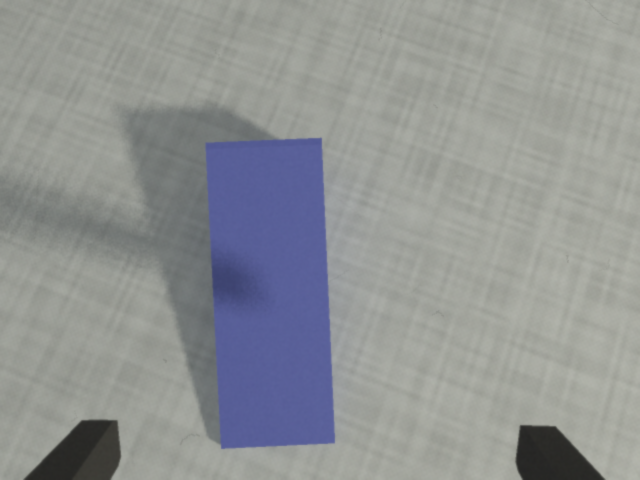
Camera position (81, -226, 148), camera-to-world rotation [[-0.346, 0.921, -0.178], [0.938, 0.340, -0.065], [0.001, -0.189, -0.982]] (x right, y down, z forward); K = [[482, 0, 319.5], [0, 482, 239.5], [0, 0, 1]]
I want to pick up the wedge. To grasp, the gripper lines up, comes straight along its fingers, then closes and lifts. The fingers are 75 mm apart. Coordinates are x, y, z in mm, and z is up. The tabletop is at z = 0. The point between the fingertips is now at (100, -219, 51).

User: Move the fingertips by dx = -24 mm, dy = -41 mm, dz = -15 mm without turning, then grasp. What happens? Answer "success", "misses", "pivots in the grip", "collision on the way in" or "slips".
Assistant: misses

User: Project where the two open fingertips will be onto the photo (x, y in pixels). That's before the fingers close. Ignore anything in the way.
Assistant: (28, 259) and (349, 263)
